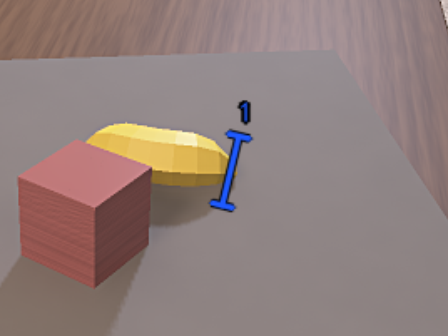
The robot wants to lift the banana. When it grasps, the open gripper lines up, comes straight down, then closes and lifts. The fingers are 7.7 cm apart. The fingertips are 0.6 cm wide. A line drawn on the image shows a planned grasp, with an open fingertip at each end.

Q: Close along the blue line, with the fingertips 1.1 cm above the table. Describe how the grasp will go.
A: A finger catches its edge, and pushes it aside.
